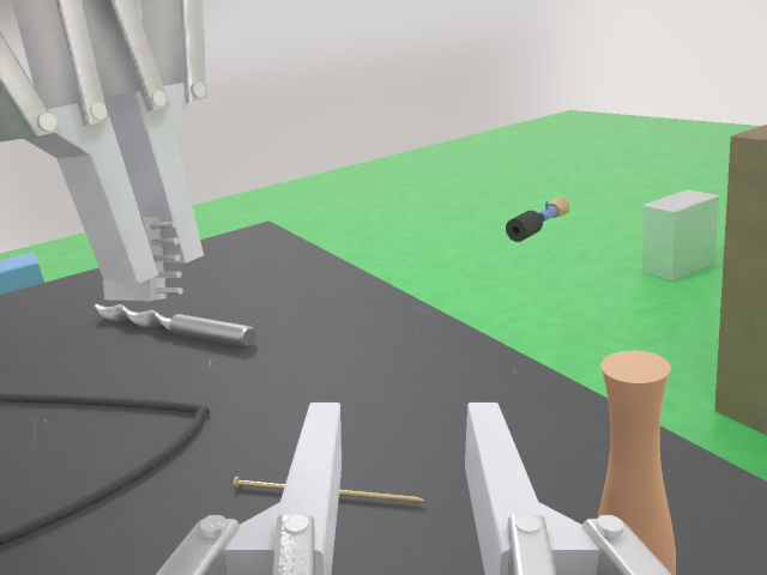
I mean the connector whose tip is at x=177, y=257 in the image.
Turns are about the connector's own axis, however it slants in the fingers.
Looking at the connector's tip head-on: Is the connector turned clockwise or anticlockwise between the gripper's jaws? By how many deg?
16 degrees clockwise

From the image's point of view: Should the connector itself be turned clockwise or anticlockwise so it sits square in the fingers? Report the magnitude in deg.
16 degrees anticlockwise
